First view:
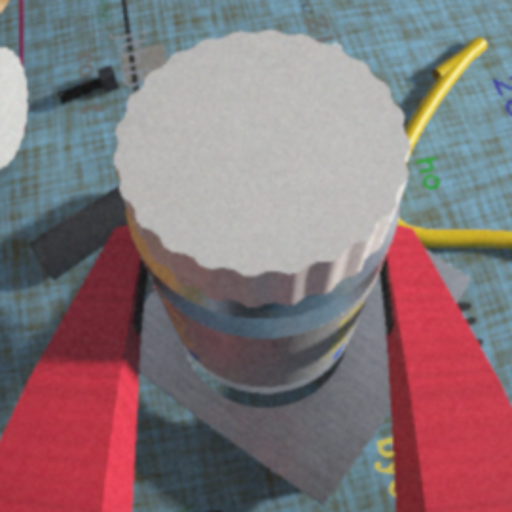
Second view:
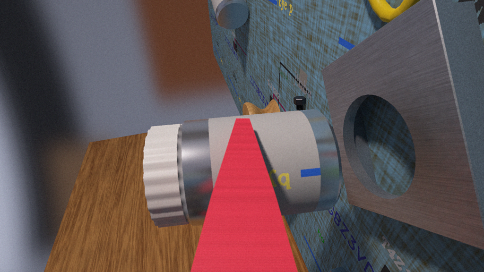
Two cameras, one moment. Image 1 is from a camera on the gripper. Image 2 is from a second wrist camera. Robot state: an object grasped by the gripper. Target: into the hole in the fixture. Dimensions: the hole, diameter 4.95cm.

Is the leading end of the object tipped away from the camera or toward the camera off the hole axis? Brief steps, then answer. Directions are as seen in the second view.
If it were straight, the object would be seen about 66° from end-on
It's seen about 69° from end-on
Its rear end leans 69 - 66 = 3° away from the camera, so its leading end points toward the camera
So: Toward
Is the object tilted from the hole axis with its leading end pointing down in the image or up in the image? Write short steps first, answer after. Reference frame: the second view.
Leading end at [320, 158]
50 mm back along its center line: [211, 170]
If it were straight, that would be at [212, 181]
The difference has a component of 11.3 px up in the image
At about 2.31 px/mm, that's 11.3 / 2.31 = 4.9 mm
Its rear end leans asin(4.9 / 50) = 6° that way, so its leading end points down in the image
So: Down
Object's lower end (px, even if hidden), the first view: [264, 306]
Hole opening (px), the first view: [265, 324]
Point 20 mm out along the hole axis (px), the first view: [265, 310]
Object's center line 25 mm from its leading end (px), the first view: [264, 267]
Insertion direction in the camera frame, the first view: [0.00, 0.42, 0.91]
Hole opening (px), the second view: [372, 146]
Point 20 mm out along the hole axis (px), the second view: [333, 154]
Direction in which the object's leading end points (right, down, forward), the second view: [0.99, -0.09, 0.08]
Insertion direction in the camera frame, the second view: [0.97, -0.18, 0.16]
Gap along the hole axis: 26.7 mm
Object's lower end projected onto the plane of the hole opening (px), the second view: [372, 147]
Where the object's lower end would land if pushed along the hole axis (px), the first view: [264, 325]
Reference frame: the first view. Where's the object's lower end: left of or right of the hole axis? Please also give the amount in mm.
0.2 mm left
